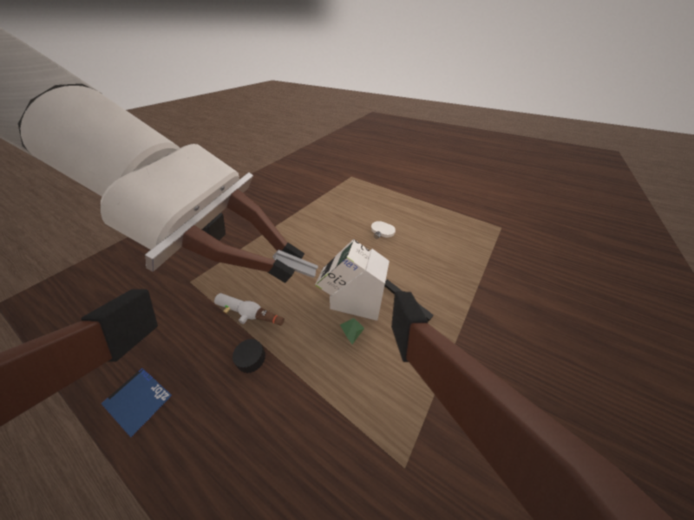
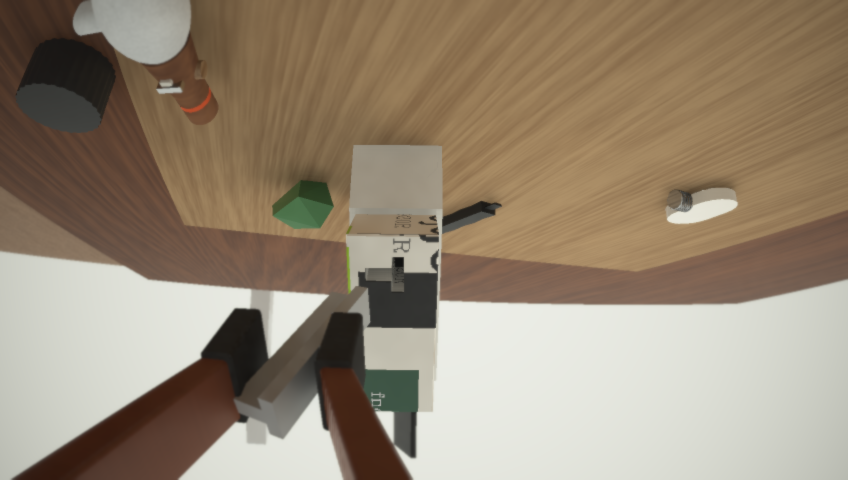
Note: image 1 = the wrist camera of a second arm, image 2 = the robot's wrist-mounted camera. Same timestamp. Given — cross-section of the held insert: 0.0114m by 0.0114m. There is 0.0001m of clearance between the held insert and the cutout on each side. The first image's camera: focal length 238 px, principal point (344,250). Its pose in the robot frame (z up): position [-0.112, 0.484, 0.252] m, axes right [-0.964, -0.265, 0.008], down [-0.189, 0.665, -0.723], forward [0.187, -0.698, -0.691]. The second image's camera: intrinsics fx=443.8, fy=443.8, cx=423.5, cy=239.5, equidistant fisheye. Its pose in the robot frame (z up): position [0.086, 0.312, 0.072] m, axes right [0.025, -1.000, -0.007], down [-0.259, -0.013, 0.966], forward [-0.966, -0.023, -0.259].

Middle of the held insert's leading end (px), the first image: (314,272)
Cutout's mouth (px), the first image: (323,272)
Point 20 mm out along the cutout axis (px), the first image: (308,263)
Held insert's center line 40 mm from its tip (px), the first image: (280,259)
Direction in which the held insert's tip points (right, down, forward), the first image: [0.77, 0.37, 0.52]
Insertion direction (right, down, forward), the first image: [0.80, 0.56, 0.23]
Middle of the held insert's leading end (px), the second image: (350,301)
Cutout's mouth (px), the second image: (384,275)
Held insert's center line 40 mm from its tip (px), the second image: (271,394)
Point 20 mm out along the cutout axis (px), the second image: (379,305)
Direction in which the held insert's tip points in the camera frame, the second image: [0.31, -0.41, 0.86]
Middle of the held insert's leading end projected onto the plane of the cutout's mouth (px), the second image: (355,286)
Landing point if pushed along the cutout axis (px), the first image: (322,277)

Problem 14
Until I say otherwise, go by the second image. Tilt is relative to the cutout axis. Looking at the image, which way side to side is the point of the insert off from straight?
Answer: Right

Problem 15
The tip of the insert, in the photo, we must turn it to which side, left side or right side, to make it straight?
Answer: left

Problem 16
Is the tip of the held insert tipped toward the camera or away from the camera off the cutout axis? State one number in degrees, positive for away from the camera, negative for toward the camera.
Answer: -12

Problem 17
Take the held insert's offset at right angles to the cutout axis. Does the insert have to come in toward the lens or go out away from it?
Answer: in

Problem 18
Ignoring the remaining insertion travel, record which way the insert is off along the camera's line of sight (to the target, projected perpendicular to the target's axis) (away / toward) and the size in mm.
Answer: Away, 5.9 mm
